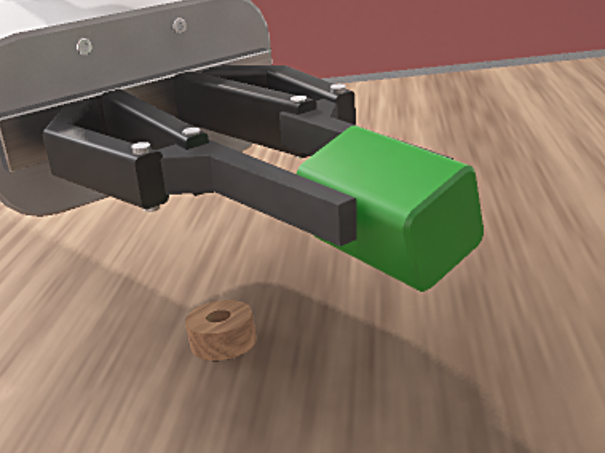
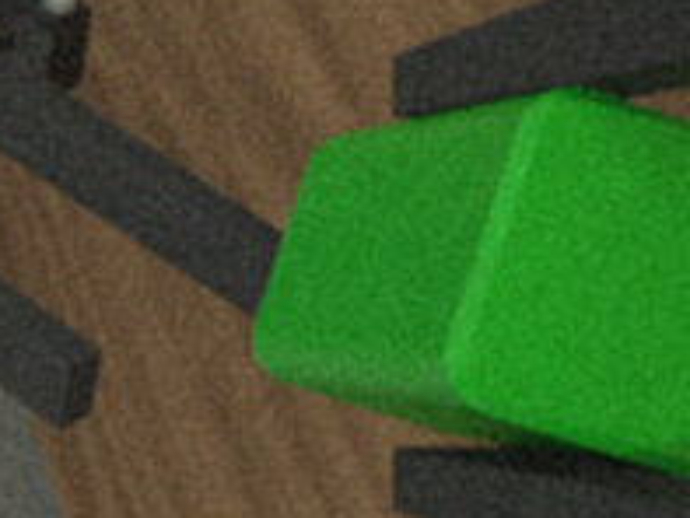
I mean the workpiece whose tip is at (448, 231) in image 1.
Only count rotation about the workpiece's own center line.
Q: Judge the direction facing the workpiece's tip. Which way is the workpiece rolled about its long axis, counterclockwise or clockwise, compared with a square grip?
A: Counterclockwise

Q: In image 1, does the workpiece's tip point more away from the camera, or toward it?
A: Toward

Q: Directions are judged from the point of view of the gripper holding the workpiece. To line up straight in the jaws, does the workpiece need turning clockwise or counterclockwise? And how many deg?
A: 18° counterclockwise

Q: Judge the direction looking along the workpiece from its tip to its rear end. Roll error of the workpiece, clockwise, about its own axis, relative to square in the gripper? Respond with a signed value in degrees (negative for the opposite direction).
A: -18
